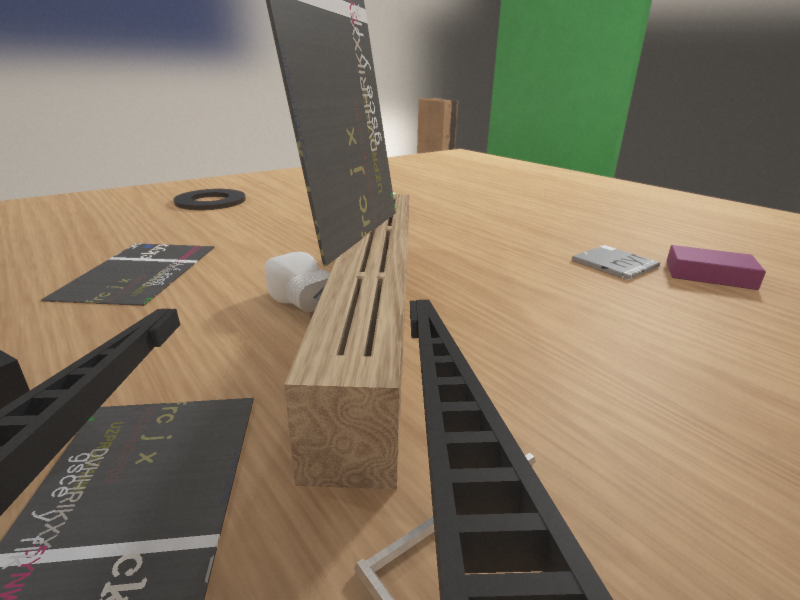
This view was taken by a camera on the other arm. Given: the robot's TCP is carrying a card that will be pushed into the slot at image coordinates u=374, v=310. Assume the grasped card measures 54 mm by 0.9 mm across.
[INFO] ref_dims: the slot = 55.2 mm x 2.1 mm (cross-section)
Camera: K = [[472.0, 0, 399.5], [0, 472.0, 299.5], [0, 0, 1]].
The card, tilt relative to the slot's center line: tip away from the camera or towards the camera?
Towards

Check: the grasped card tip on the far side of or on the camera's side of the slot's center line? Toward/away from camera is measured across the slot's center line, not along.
Camera's side

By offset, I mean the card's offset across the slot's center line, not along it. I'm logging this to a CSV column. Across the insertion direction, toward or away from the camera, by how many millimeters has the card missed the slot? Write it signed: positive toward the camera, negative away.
11

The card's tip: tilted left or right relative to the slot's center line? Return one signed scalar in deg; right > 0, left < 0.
9.0

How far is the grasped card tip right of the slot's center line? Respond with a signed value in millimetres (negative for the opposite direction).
-2

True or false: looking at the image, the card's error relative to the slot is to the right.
False

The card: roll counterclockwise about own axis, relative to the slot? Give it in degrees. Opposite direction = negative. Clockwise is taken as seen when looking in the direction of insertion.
-15.4

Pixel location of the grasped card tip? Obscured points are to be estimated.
(365, 235)

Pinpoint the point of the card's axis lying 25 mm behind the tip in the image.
(349, 144)

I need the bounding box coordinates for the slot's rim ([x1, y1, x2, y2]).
[363, 277, 382, 354]

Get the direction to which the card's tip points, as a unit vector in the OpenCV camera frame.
[0.15, 0.92, 0.37]

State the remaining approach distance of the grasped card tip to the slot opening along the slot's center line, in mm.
30 mm

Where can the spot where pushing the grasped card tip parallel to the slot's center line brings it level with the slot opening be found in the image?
(367, 326)

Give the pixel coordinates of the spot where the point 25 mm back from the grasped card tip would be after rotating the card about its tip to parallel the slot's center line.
(364, 144)
